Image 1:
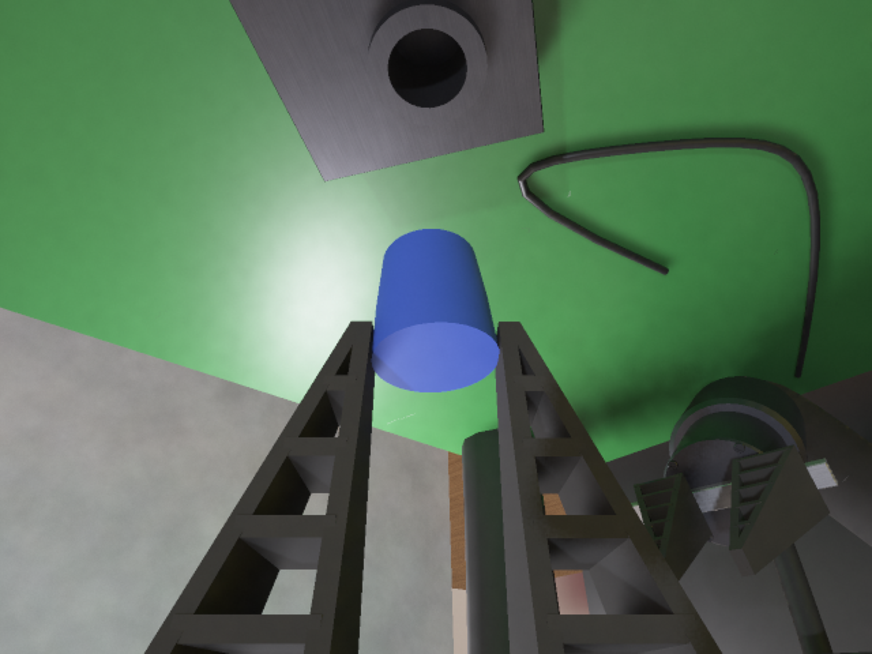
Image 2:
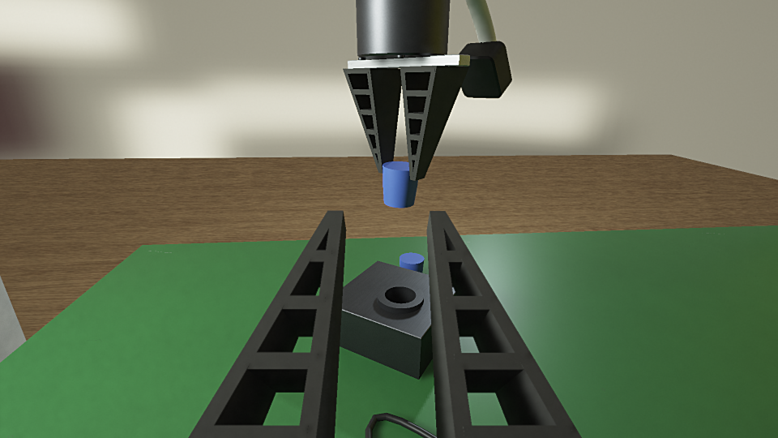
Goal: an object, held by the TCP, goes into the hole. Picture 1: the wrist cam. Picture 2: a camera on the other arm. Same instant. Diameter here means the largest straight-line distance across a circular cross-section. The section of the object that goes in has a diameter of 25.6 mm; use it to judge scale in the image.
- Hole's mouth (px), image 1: (427, 70)
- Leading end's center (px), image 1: (429, 263)
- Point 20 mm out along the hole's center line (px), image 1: (427, 104)
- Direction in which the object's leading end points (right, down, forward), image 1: [-0.06, -0.81, 0.59]
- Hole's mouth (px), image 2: (400, 294)
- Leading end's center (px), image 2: (399, 202)
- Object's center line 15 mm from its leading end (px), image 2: (400, 183)
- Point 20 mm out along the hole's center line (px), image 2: (400, 273)
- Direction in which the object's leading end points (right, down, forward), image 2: [-0.05, 0.93, 0.37]
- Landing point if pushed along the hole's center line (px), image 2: (396, 296)
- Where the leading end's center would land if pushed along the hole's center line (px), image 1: (427, 84)

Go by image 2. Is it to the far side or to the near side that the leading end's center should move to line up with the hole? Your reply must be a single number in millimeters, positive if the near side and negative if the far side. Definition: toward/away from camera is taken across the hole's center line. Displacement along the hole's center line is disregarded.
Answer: -4

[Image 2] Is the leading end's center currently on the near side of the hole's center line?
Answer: Yes

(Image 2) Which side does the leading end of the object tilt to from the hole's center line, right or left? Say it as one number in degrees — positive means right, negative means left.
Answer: -2

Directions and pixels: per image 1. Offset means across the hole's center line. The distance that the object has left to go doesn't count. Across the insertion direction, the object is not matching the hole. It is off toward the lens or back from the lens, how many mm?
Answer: Back from the lens, 5 mm.

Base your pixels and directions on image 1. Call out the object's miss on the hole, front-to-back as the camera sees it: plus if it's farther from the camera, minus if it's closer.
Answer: +5 mm
